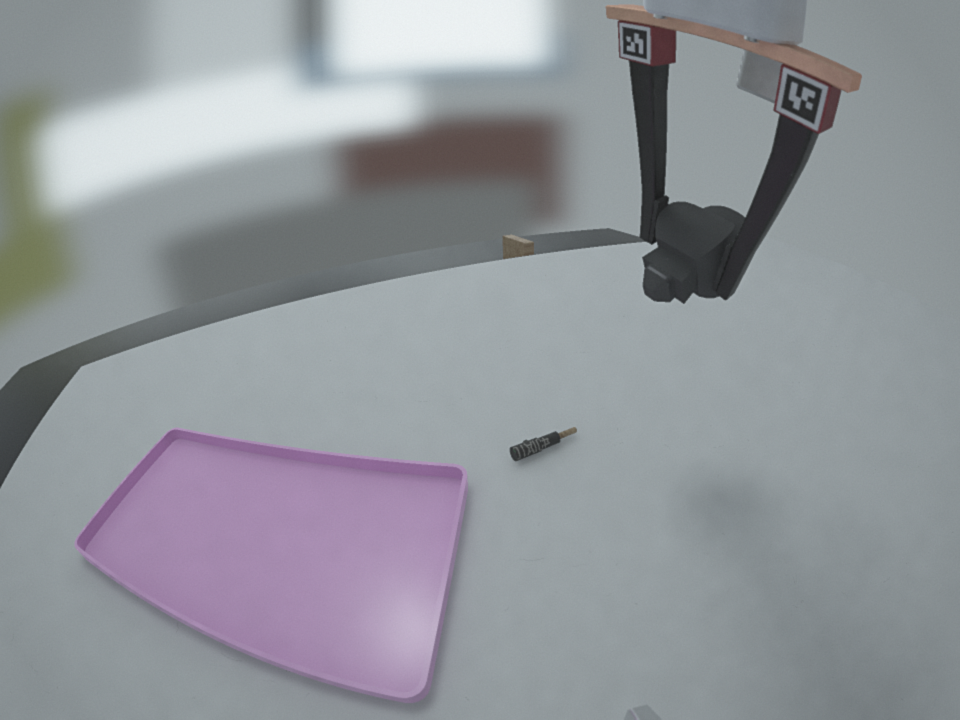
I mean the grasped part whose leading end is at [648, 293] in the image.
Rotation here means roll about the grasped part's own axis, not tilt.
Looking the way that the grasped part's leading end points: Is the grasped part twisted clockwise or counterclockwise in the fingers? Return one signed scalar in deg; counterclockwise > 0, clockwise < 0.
-9
